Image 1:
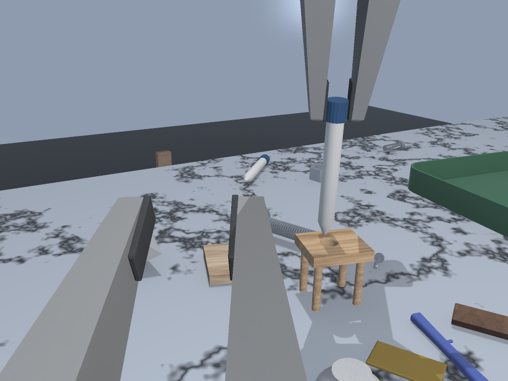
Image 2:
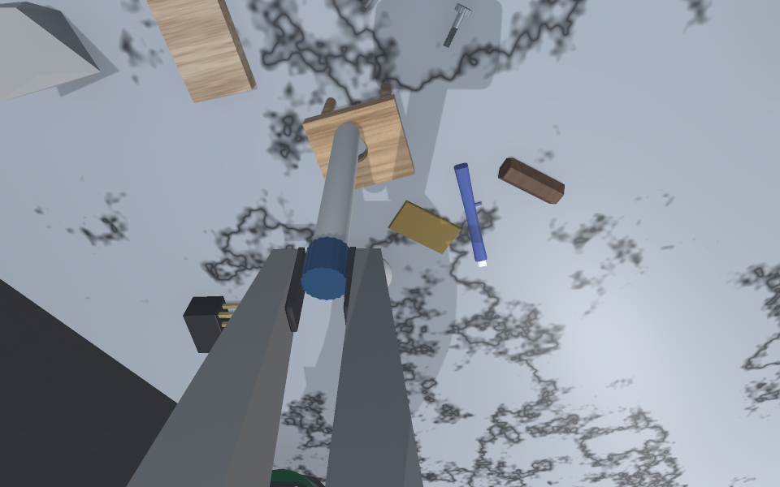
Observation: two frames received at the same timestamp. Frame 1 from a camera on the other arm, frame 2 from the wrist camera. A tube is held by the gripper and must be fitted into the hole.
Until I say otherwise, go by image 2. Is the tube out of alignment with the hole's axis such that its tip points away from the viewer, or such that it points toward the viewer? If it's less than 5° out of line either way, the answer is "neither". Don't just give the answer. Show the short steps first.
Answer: Tip at (349, 124)
50 mm back along its center line: (337, 199)
If it were straight, that would be at (335, 182)
The difference has a component of 16.5 px away from the viewer
At about 2.76 px/mm, that's 16.5 / 2.76 = 6.0 mm
Its back end leans asin(6.0 / 50) = 7° that way, so its tip points toward the viewer
Answer: toward
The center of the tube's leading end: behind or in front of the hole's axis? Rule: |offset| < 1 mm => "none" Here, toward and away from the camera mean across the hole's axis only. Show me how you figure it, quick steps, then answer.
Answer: Image 2: tip at (349, 124), hole at (353, 149)
Image 1: tip at (324, 233), hole at (328, 241)
Let g be the gap along the axis, d the offset away from image 2's camera, and s the offset to the right in image 2
s ≈ -3.7 mm
In image 2 it looks -9.5 mm out along the axis: 0.41 g + 0.91 d + 0.02 s = -9.5
In image 1 it looks 5.0 mm out along the axis: 0.9 g - 0.43 d - 0.04 s = 5.0
Solving: g = 0.4 mm, d = -10.5 mm
Answer: in front
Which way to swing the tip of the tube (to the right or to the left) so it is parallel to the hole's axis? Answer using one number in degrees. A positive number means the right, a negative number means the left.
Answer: 2
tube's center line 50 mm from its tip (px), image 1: (331, 161)
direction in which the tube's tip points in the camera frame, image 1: [-0.01, 0.89, 0.45]
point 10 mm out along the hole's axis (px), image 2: (351, 160)
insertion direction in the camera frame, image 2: [0.01, -0.57, 0.82]
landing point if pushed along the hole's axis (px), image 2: (349, 124)
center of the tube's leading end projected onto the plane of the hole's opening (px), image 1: (324, 234)
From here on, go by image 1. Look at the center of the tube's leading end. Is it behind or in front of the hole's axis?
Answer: behind
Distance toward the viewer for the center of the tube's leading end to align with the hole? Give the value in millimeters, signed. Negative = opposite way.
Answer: 10.8
